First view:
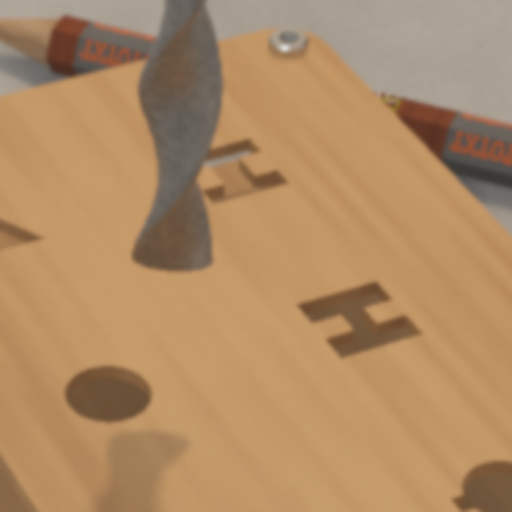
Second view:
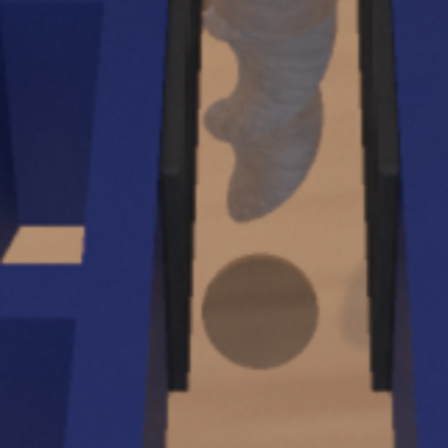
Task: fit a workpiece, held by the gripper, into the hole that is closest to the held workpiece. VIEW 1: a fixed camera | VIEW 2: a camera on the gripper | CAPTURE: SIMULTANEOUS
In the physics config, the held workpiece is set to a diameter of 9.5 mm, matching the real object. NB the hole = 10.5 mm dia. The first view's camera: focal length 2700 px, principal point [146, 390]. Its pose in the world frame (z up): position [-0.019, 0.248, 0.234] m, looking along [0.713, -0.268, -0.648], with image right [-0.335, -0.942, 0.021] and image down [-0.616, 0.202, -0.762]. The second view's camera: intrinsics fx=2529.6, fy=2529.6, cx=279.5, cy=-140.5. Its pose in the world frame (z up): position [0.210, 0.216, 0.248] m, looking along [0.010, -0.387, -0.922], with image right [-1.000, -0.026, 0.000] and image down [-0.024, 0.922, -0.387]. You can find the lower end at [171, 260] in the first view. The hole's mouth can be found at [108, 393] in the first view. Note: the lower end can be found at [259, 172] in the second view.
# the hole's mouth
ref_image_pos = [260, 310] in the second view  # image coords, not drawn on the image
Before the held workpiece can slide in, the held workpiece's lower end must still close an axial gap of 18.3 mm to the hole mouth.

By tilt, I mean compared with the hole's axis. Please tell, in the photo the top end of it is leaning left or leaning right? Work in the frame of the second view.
right
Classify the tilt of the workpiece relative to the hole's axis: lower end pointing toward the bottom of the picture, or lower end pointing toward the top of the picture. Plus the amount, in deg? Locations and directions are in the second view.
0.0°
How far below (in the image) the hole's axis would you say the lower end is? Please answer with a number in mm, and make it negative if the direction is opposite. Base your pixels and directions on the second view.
-8
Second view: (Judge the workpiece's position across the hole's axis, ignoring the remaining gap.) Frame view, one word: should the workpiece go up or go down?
down
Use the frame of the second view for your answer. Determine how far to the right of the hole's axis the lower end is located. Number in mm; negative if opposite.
0
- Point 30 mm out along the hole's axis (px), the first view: [111, 191]
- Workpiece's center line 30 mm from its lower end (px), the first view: [182, 45]
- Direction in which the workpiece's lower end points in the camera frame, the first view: [-0.03, 0.75, 0.67]
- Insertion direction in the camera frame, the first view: [-0.02, 0.76, 0.65]
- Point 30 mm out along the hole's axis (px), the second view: [257, 225]
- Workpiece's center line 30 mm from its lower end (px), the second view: [267, 60]
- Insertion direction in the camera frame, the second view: [0.00, 0.39, 0.92]
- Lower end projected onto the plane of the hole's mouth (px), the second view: [260, 227]
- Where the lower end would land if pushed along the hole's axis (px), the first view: [167, 380]
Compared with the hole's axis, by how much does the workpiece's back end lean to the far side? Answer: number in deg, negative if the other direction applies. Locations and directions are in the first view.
-1.4
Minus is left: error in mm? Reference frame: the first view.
7 mm
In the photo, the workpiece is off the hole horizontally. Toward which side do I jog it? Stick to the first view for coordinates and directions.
The left side
